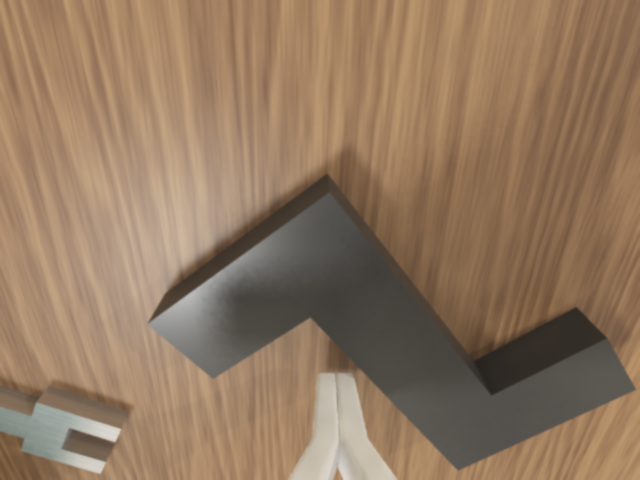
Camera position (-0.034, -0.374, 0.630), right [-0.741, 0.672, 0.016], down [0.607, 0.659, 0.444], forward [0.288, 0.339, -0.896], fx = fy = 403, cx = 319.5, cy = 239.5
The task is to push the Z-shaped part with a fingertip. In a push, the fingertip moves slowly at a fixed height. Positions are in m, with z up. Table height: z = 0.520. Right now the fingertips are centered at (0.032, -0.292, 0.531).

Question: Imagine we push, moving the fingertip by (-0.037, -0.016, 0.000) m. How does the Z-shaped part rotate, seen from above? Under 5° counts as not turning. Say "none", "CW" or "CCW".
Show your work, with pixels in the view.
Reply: The push goes from (334, 389) to (393, 297).
In the view, it goes mostly up.
The center of mass is at (401, 341). Projected to the push's height, it's at (402, 347).
The push's line passes left of the center of mass.
Pushing up, left of the center of mass, turns it clockwise.
Answer: CW
